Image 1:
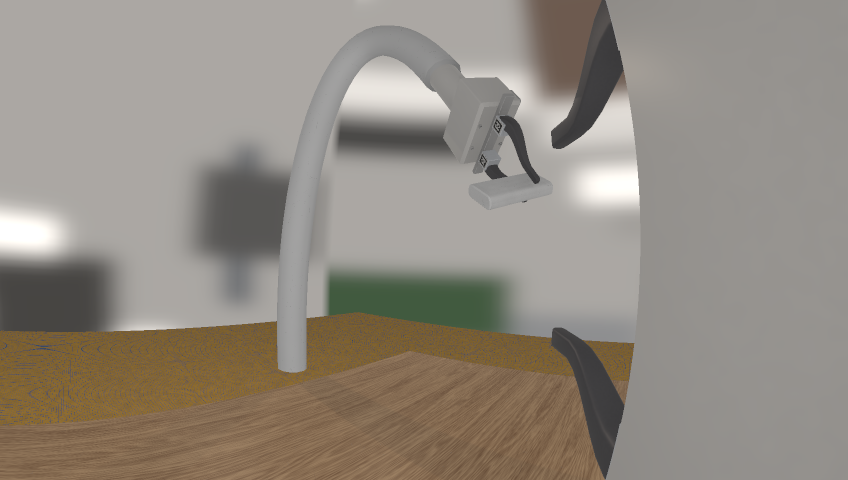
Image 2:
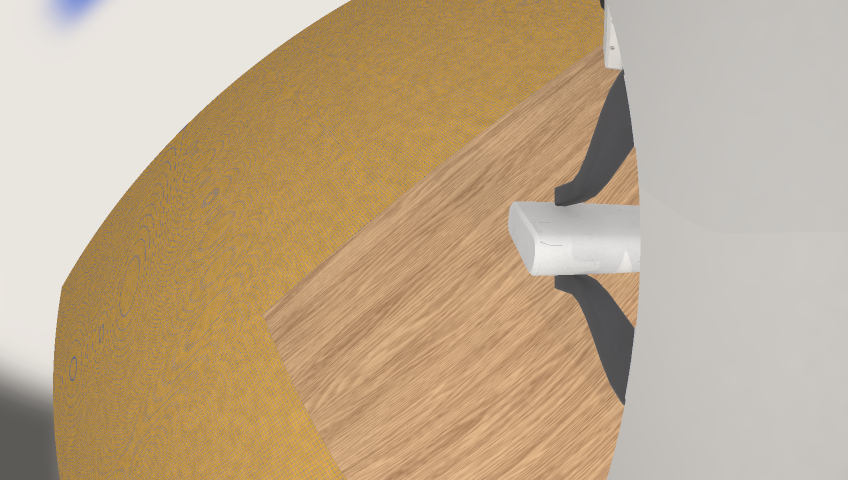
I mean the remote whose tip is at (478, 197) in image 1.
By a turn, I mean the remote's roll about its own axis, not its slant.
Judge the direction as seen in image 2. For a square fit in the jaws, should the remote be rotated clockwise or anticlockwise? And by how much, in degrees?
anticlockwise, 27 degrees
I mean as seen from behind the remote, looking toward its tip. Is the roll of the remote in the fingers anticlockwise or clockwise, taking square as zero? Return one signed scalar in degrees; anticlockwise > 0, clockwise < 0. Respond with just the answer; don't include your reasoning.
-27
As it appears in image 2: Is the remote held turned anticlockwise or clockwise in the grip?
clockwise
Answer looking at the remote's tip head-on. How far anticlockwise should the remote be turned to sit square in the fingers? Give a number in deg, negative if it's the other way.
-27
